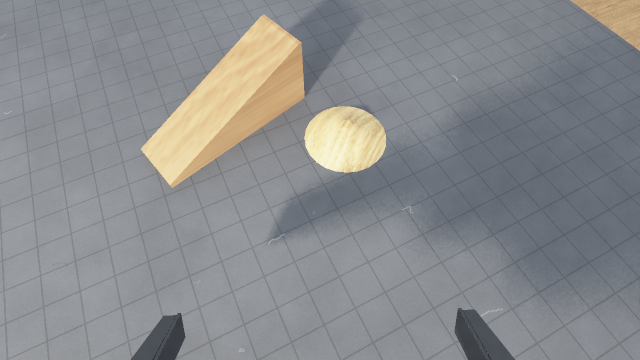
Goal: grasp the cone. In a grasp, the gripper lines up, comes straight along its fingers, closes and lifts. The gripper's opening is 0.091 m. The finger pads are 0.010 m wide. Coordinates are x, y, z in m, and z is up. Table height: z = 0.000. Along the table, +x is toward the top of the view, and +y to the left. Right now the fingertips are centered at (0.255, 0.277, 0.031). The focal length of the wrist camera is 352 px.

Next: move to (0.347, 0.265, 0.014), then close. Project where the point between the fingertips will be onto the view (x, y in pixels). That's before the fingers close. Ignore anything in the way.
(343, 132)

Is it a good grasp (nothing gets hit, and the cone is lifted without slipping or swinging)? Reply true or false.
false

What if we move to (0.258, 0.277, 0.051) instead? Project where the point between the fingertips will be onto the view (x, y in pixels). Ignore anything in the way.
(319, 299)
